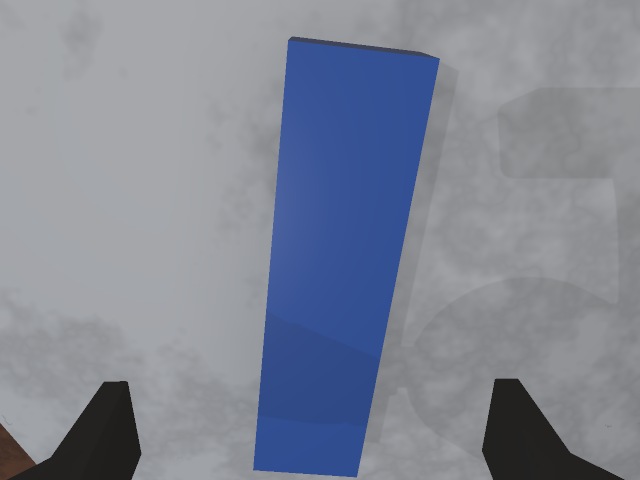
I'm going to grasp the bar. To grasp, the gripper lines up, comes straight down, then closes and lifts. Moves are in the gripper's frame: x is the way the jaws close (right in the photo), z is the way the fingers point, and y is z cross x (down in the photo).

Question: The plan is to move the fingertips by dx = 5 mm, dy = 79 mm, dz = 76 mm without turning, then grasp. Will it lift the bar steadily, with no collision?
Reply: Yes

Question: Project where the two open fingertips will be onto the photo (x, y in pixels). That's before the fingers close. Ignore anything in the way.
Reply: [228, 430] and [417, 429]

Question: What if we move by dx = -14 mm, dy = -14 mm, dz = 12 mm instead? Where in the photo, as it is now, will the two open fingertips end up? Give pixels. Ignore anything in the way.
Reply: [87, 339] and [424, 337]

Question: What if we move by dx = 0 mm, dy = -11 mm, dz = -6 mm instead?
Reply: [118, 402] and [504, 399]
